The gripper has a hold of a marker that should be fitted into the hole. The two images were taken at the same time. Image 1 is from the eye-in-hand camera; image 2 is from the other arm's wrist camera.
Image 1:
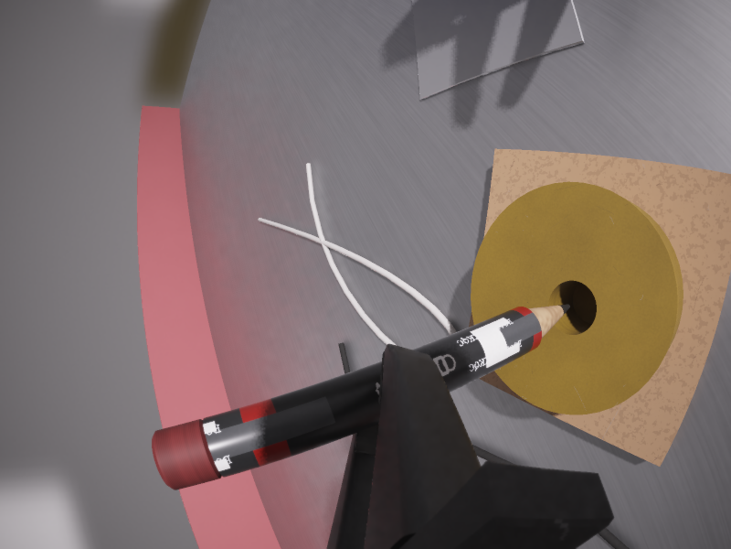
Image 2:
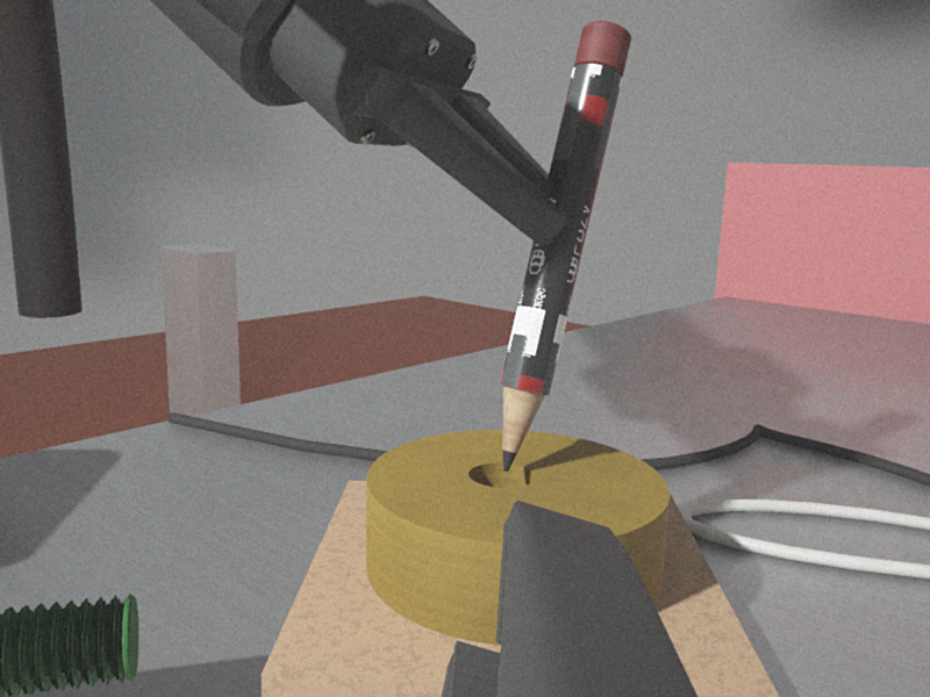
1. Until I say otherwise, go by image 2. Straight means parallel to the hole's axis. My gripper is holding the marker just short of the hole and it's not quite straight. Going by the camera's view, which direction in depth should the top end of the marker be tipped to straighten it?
Toward the camera
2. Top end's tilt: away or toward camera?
away
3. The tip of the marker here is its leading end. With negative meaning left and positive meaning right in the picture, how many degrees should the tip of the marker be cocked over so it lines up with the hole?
11°
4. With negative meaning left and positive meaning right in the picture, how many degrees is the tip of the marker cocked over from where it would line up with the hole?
-11°
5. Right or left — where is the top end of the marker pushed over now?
It is pushed over to the right.
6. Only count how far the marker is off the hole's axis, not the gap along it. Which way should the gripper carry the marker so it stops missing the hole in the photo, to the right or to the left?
It should carry it to the left.
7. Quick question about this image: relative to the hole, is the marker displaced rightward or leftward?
It's displaced rightward.
